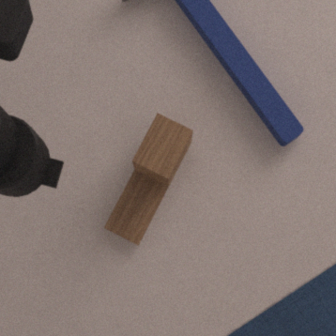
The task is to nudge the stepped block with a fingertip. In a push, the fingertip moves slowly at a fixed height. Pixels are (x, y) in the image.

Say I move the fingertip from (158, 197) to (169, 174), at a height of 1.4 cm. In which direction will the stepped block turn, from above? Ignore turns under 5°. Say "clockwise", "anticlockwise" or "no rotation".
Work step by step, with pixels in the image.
In the image, it goes mostly up.
The center of mass is at (157, 162).
The push's line passes right of the center of mass.
Pushing up, right of the center of mass, turns it counterclockwise.
Answer: anticlockwise
